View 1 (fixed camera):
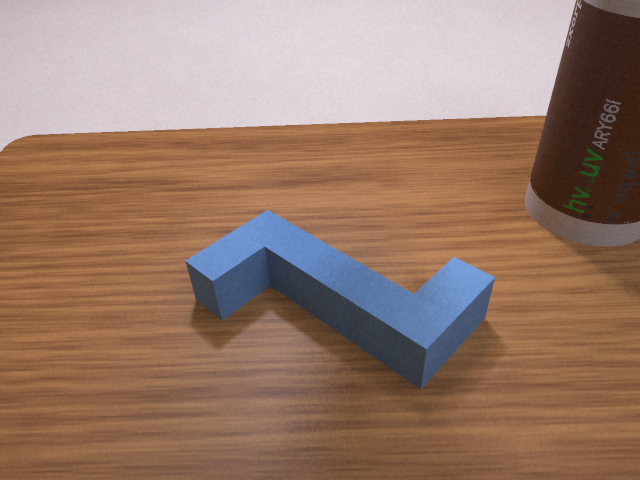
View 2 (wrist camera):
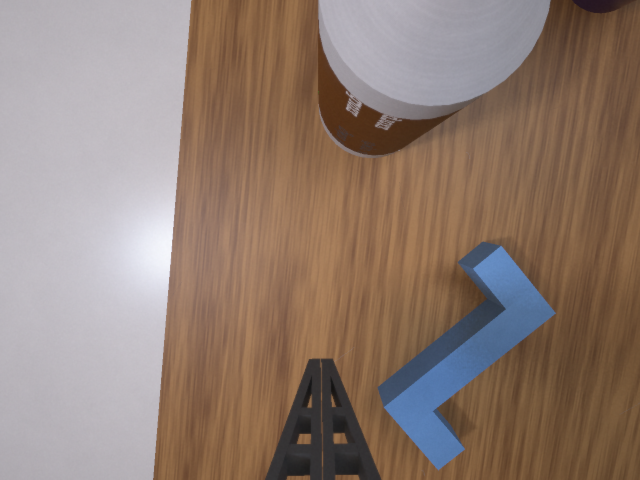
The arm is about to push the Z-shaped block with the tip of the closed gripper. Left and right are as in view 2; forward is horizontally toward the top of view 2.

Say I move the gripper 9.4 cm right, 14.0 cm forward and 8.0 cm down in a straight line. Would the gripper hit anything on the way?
Yes
